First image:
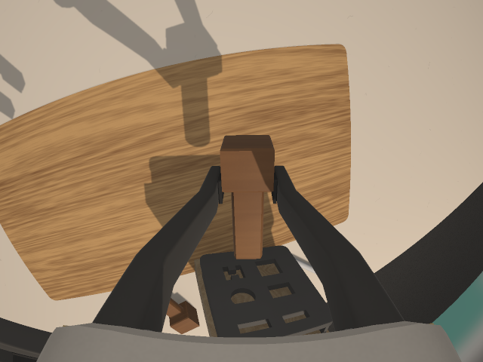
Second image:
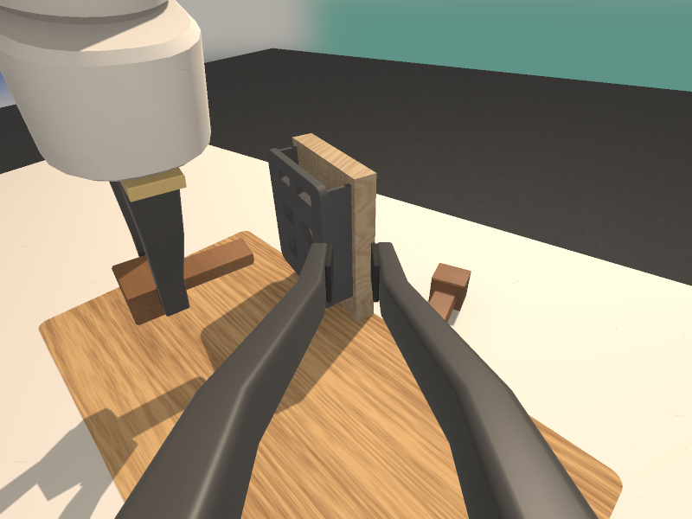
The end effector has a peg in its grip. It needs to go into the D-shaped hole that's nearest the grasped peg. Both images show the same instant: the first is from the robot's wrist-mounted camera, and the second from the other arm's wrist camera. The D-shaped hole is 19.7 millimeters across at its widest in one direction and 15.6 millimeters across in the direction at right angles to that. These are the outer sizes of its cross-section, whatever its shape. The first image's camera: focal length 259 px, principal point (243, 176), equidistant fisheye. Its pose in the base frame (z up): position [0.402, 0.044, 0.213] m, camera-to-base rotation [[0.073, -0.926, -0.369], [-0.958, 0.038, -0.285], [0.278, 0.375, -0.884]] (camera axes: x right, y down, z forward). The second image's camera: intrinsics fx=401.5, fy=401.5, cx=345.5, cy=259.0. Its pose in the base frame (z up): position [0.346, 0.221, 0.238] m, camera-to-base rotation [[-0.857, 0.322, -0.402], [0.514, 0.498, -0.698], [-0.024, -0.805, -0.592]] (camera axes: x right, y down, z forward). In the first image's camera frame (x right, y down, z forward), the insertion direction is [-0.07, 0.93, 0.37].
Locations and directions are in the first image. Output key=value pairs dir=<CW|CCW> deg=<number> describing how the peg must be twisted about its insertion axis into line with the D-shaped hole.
dir=CCW deg=17
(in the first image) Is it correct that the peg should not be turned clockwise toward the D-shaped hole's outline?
Yes
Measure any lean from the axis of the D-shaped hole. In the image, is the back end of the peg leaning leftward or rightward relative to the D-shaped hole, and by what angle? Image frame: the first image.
Leftward, 5°
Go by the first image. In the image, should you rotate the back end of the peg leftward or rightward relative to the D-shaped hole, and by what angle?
Rightward, 5°
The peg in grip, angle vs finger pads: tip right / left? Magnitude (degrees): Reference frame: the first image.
0°
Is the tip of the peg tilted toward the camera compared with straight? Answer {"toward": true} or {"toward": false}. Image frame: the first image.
{"toward": false}
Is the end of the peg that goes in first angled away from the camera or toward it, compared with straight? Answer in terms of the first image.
away
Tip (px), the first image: (248, 254)
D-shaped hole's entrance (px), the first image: (243, 296)
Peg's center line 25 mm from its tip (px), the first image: (247, 224)
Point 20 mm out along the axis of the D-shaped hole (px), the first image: (245, 279)
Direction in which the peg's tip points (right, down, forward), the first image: [0.01, 0.91, 0.41]
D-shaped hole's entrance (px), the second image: (306, 231)
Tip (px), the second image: (247, 250)
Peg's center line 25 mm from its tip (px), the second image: (212, 264)
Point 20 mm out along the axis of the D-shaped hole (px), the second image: (281, 240)
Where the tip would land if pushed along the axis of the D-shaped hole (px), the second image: (306, 231)
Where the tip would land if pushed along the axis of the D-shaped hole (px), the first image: (243, 296)
